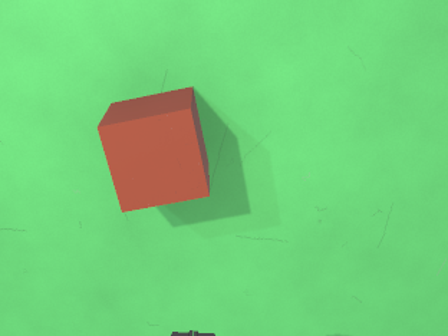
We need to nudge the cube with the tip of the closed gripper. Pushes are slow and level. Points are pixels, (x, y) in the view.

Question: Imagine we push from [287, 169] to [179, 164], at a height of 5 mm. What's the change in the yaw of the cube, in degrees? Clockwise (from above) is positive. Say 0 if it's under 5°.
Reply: 29

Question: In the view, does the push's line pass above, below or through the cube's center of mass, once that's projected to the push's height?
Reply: Below it

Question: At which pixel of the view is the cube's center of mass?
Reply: [158, 147]

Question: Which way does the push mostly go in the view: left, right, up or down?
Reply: left
